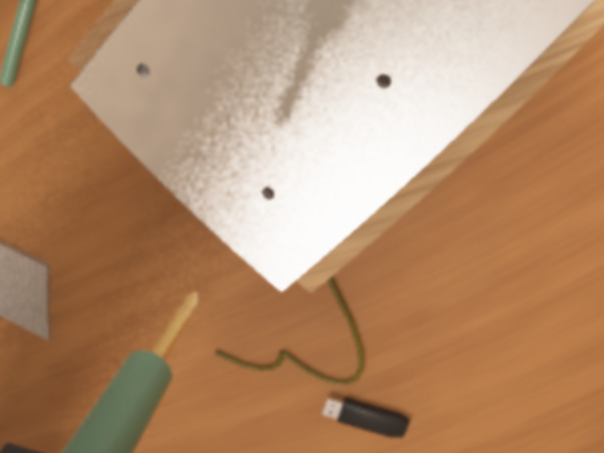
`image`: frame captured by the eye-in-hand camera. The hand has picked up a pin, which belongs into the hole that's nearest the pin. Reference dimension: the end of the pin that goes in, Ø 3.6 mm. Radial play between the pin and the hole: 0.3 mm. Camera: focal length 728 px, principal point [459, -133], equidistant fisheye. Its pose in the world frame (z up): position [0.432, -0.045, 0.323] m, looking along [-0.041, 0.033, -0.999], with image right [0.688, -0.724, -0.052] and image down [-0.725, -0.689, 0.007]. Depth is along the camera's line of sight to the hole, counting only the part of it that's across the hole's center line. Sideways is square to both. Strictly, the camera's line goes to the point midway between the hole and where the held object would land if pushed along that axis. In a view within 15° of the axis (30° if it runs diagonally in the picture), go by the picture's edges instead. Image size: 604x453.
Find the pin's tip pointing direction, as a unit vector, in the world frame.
[-0.22, 0.00, -0.98]
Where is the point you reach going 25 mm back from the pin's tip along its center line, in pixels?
[166, 341]
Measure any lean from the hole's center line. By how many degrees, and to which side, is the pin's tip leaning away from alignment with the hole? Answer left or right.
2 degrees, left
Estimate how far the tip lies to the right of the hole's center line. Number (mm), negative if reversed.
0
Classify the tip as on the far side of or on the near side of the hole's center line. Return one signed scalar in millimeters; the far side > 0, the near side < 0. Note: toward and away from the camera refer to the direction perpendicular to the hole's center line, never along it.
8
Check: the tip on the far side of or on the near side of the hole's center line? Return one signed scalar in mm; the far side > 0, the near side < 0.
8
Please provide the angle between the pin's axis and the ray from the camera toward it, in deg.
29
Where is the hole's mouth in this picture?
[268, 193]
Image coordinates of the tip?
[196, 292]
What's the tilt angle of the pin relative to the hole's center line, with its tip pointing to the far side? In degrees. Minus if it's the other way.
12
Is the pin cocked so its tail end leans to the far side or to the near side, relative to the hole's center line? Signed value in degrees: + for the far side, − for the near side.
-12
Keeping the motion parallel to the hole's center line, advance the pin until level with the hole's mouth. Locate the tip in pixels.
[254, 210]
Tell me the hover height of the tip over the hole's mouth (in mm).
44
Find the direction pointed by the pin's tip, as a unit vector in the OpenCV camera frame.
[-0.10, 0.15, 0.98]
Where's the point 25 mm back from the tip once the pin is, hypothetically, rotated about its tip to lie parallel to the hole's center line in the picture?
[151, 353]
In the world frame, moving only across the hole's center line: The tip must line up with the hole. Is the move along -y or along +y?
+y
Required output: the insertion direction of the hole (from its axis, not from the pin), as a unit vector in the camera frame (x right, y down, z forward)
[0.05, -0.01, 1.00]
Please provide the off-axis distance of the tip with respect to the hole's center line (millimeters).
8
